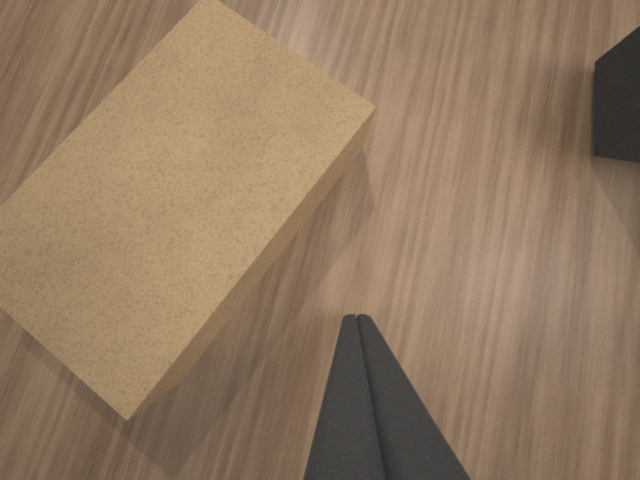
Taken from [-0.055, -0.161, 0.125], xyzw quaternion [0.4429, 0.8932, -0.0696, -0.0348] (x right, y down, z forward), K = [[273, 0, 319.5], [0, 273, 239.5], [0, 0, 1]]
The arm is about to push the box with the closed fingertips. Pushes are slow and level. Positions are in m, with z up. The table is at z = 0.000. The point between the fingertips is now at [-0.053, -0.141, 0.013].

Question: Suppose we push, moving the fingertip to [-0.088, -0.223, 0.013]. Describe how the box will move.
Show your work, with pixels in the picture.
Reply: The push goes from [356, 317] to [253, 135].
In the picture, it goes mostly up.
The center of mass is at [192, 194].
The push's line passes right of the center of mass.
Pushing up, right of the center of mass, turns it counterclockwise.
Answer: It slides, and turns counterclockwise by about 30° (seen from above).
